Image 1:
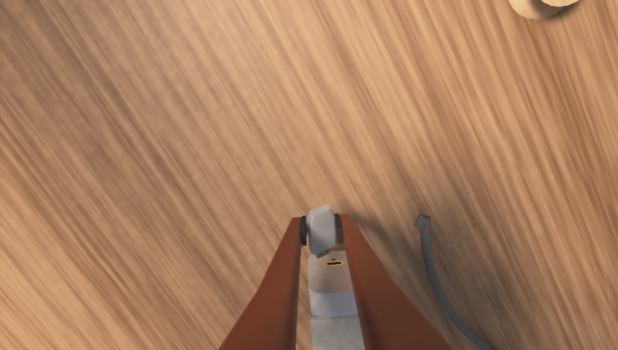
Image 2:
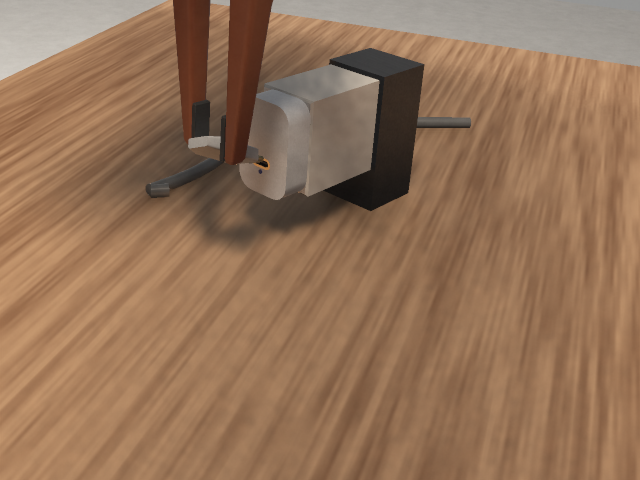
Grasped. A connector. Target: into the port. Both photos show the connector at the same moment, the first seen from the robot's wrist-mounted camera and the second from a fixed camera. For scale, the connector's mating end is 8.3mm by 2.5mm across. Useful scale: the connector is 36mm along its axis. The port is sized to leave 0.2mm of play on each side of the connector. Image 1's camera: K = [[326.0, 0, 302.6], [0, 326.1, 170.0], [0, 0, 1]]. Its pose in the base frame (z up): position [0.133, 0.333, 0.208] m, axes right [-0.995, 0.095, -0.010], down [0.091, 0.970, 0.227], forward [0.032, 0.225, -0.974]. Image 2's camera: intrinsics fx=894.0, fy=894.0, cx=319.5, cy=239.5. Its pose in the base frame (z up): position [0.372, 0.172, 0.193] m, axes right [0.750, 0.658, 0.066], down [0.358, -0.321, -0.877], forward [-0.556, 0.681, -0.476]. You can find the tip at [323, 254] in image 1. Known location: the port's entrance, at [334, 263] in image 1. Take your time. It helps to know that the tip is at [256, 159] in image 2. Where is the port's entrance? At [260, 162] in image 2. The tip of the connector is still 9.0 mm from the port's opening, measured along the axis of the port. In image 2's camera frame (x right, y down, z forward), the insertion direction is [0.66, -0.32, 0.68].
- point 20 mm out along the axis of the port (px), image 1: [331, 231]
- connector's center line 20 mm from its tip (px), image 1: [321, 231]
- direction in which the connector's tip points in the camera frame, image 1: [0.08, 0.76, 0.64]
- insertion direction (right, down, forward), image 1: [0.10, 0.97, 0.23]
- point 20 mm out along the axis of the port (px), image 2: [227, 174]
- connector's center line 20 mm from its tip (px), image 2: [225, 150]
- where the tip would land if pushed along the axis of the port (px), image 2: [271, 154]
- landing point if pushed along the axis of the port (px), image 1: [324, 269]
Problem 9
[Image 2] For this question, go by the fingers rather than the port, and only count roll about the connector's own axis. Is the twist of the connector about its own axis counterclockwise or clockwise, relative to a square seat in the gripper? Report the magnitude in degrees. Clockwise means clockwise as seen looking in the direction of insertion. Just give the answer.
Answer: 25.2° counterclockwise
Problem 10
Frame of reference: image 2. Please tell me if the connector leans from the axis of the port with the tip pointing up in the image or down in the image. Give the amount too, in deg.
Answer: 22.8° down
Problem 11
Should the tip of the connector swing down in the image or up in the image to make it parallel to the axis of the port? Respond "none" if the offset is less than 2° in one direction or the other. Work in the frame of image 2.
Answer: up
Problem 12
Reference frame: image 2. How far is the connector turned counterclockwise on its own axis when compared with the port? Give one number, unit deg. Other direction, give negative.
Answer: 24.1
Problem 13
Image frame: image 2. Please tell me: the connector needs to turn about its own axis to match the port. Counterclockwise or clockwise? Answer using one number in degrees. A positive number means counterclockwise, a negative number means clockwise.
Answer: -24.1
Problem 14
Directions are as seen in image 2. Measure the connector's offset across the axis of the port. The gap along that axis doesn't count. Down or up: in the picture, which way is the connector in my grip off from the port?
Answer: up
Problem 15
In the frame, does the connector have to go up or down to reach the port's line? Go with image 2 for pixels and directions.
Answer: It has to go down in the frame.
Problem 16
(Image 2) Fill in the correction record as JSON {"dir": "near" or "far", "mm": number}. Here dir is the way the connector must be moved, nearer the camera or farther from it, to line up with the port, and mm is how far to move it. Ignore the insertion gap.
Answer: {"dir": "far", "mm": 8.0}
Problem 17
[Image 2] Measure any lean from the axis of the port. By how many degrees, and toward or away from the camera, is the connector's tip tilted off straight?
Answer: 14.9 degrees, away from the camera.
